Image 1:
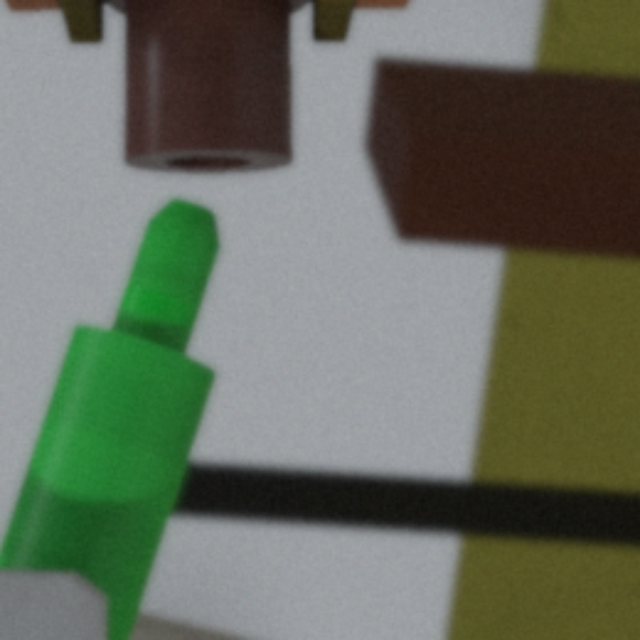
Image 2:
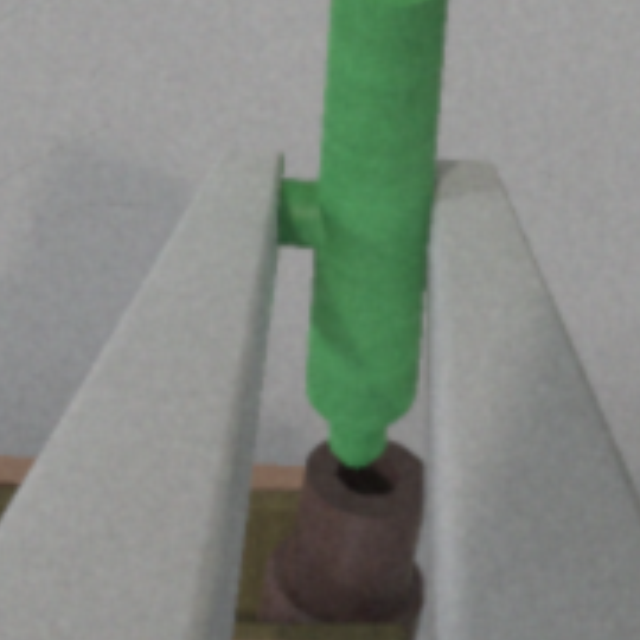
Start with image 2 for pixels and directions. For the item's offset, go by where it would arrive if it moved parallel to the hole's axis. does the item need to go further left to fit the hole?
no
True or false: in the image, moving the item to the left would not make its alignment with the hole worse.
False
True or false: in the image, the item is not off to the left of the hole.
False
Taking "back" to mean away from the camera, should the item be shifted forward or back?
back
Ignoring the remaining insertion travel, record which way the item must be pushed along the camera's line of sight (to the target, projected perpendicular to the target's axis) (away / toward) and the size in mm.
Away, 1.1 mm
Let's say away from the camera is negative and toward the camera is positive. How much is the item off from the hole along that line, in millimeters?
+1.1 mm
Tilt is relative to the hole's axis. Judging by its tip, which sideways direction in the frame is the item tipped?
Right
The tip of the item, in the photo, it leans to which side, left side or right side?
right
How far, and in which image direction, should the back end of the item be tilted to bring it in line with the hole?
4.3° to the right
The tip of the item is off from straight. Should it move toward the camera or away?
toward
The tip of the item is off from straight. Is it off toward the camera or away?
away
